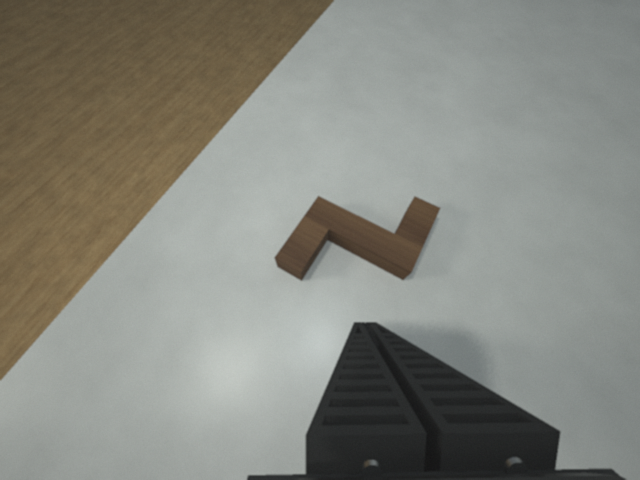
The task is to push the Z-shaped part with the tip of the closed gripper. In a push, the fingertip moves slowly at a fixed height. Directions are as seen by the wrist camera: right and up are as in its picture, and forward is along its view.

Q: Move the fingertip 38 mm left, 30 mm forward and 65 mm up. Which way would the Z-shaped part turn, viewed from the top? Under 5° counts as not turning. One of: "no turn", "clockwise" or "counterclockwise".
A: clockwise

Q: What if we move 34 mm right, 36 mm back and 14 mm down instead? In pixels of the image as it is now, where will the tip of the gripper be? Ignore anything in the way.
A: (451, 387)

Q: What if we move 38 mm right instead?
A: (429, 331)

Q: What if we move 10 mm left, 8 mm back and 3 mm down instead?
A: (349, 341)
